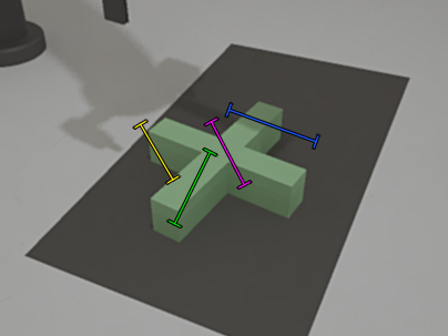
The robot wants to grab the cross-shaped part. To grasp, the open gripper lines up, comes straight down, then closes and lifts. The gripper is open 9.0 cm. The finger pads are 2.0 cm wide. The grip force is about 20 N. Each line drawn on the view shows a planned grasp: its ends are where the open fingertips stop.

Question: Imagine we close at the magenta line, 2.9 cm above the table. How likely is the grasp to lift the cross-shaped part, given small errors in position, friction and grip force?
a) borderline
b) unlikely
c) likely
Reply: c
